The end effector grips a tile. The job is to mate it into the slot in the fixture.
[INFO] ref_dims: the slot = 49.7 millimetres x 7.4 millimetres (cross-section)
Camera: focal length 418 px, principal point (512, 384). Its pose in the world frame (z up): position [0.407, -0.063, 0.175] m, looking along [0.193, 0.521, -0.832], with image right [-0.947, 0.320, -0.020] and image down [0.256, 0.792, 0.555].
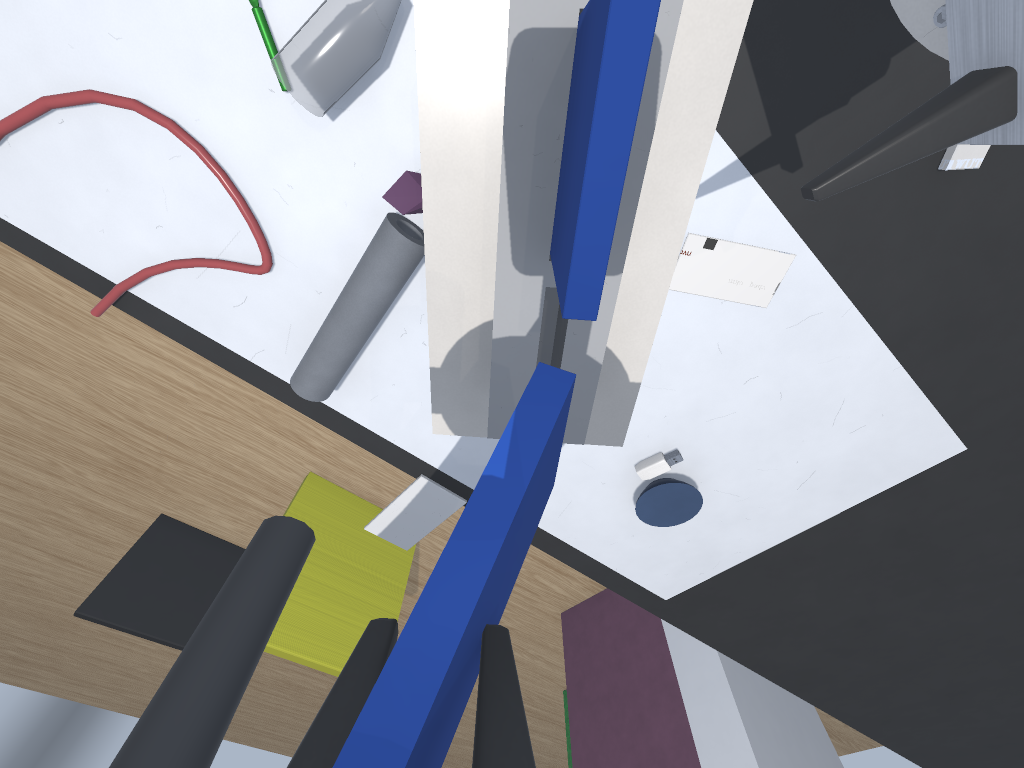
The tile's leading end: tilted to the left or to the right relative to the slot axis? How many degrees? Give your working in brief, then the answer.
Leading end at (548, 436)
50 mm back along its center line: (428, 711)
If it were straight, that would be at (572, 732)
The difference has a component of 161.4 px to the left
At about 7.58 px/mm, that's 161.4 / 7.58 = 21.3 mm
Its tail end leans asin(21.3 / 50) = 25° that way, so its leading end points to the right
Answer: right, 25 deg
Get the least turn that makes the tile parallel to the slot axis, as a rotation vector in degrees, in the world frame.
[12, -29, 0]
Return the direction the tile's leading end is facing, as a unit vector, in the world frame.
[-0.48, -0.20, -0.86]
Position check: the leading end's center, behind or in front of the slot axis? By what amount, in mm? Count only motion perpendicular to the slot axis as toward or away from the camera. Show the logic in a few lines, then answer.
Leading end at (548, 436), slot at (548, 366)
Gap along the axis ≈ 41.3 mm
Pushed straight in, it lands at (540, 343)
Its miss has a component of 23.1 px toward the viewer
Scale that way ≈ 2.91 px/mm
Offset = 23.1 / 2.91 = 7.9 mm
Answer: in front, 7.9 mm
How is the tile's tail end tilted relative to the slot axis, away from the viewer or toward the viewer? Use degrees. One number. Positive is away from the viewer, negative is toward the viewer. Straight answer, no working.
19
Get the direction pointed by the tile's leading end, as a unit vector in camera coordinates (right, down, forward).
[0.40, -0.75, 0.52]
